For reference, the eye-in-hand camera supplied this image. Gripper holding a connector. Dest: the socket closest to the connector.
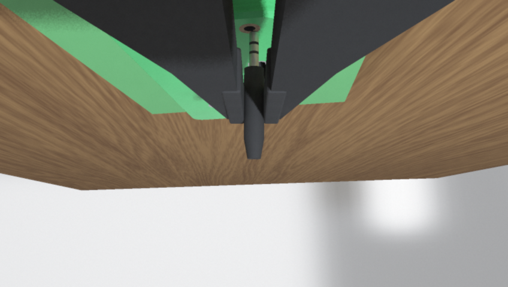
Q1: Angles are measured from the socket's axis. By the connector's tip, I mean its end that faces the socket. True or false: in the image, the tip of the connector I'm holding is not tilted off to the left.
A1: True
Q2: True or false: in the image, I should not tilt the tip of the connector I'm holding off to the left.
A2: False
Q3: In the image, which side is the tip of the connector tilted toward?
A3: Right
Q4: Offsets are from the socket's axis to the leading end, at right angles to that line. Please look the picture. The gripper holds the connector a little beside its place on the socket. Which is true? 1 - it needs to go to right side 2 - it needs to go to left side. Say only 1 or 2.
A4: 2
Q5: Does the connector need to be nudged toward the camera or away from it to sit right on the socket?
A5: Toward it
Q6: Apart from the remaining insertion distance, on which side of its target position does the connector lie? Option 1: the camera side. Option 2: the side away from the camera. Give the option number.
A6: 2
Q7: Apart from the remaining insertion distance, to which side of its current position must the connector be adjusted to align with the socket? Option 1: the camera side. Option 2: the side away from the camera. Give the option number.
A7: 1
